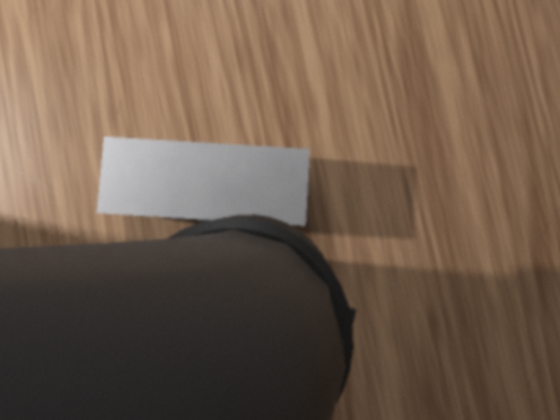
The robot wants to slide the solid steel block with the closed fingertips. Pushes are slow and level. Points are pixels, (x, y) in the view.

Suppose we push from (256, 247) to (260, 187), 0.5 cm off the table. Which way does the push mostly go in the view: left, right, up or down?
up

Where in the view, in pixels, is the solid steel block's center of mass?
(211, 182)

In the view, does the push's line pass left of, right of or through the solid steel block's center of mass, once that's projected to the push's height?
Right of it

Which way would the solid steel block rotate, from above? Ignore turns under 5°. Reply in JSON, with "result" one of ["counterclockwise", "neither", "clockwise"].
{"result": "counterclockwise"}
